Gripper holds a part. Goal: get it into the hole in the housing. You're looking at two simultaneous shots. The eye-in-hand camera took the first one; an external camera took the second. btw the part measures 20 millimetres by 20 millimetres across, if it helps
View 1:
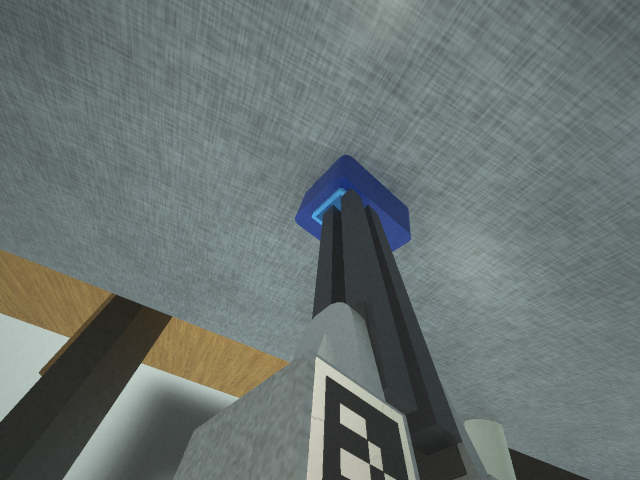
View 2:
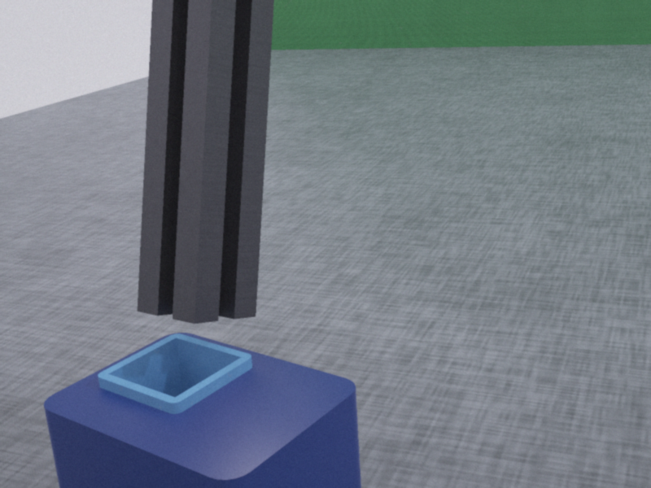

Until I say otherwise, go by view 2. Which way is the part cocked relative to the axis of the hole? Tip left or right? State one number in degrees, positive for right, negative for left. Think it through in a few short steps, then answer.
Tip at (196, 314)
50 mm back along its center line: (208, 104)
If it were straight, that would be at (172, 107)
The difference has a component of 37.9 px right
At about 4.41 px/mm, that's 37.9 / 4.41 = 8.6 mm
Its tail end leans asin(8.6 / 50) = 10° that way, so its tip points left
So: -10
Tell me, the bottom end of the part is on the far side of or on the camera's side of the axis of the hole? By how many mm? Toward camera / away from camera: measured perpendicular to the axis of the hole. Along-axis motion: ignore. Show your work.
View 2: tip at (196, 314), hole at (175, 365)
View 1: tip at (350, 213), hole at (341, 217)
Let g be the gap along the axis, d the offset away from view 2's camera, and s the offset to the right in view 2
s ≈ 6.4 mm
In view 2 it looks 11.3 mm out along the axis: 0.9 g + 0.44 d - 0.01 s = 11.3
In view 1 it looks -2.7 mm out along the axis: 0.62 g - 0.76 d - 0.21 s = -2.7
Solving: g = 8.4 mm, d = 8.6 mm
So: 8.6 mm to the far side
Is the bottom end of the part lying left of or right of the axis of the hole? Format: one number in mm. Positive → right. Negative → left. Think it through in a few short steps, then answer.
Tip at (196, 314), hole at (175, 365)
Gap along the axis ≈ 8.4 mm
Pushed straight in, it lands at (200, 345)
Its miss has a component of 27.4 px right
Scale that way ≈ 4.27 px/mm
Offset = 27.4 / 4.27 = 6.4 mm
So: 6.4
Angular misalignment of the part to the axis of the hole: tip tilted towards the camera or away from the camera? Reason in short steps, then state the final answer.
If it were straight, the part would be seen about 67° from end-on
It's seen about 81° from end-on
Its tail end leans 81 - 67 = 14° away from the camera, so its tip points towards the camera
So: towards
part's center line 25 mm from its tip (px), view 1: (353, 235)
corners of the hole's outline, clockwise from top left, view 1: (315, 216), (340, 194), (369, 218), (343, 237)
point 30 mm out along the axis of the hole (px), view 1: (333, 254)
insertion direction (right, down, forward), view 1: [0.19, -0.67, 0.72]
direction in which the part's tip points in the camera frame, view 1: [0.05, -0.46, 0.88]
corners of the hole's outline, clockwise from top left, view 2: (108, 373), (175, 337), (241, 357), (175, 397)
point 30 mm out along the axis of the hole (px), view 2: (159, 244)
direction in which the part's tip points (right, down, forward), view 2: [-0.06, 1.00, 0.07]
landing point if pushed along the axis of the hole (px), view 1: (352, 204)
